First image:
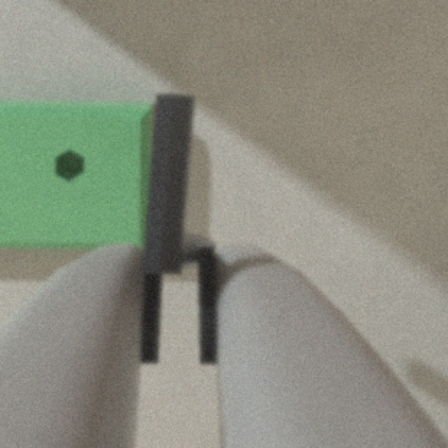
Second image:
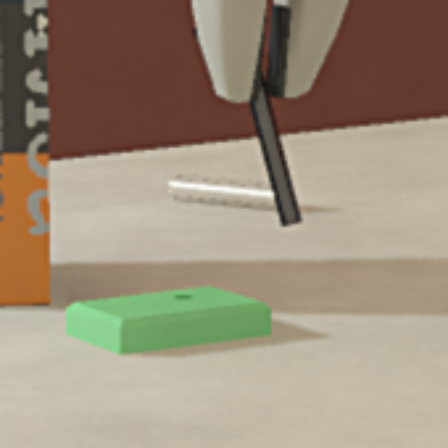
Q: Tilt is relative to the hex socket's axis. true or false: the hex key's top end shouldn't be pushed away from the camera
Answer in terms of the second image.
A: true
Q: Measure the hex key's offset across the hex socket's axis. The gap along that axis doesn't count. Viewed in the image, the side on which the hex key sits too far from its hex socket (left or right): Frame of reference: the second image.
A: Right
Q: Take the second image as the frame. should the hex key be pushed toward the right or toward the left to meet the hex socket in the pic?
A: toward the left
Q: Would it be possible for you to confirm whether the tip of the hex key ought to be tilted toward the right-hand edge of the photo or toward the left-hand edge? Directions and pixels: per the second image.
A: It ought to be tilted toward the left-hand edge.
